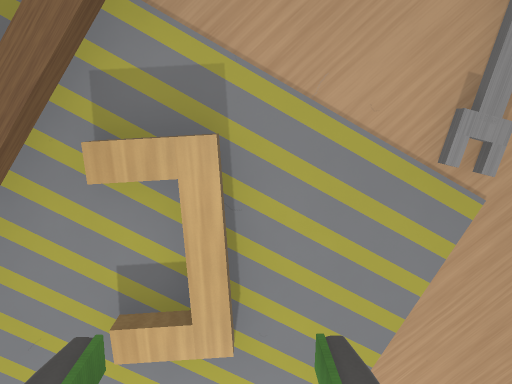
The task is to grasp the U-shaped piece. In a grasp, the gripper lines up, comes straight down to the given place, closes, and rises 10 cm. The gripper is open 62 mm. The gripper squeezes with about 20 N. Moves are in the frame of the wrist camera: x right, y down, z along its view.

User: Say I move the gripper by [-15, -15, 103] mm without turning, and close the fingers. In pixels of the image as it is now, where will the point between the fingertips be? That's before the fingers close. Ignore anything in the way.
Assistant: [206, 248]

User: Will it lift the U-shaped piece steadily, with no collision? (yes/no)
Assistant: yes

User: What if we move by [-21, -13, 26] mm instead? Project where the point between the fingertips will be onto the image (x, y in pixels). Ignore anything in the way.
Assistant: [161, 284]

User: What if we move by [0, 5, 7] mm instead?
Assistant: [213, 359]

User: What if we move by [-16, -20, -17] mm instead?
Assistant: [136, 302]
